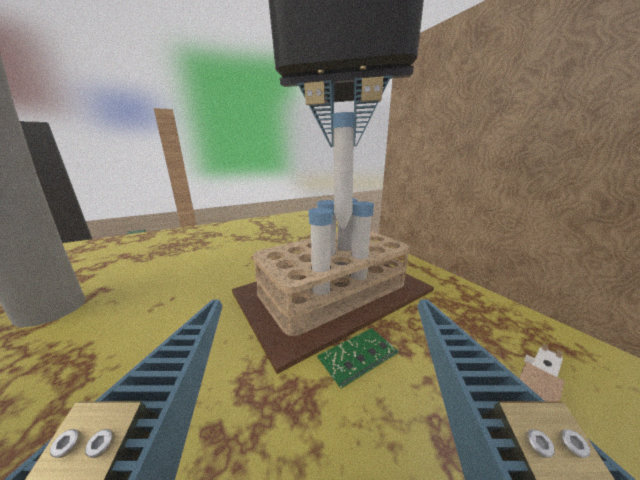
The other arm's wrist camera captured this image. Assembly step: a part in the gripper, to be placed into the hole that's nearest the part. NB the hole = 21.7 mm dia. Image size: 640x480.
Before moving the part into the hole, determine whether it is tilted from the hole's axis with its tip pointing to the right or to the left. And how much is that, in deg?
Right, 1°
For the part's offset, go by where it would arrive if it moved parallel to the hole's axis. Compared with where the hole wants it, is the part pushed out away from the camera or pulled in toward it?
Pushed out
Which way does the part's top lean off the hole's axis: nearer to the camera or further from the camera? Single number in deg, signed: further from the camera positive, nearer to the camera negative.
0
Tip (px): (343, 227)
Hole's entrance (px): (341, 260)
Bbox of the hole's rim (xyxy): [332, 256, 351, 265]
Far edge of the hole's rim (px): (341, 256)
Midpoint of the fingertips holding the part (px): (343, 146)
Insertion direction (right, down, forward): [0.01, 0.93, 0.36]
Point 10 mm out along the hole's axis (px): (341, 252)
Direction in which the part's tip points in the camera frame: [0.03, 0.94, 0.35]
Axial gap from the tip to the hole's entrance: 37 mm
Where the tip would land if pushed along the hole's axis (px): (342, 257)
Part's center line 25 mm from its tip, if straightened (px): (343, 205)
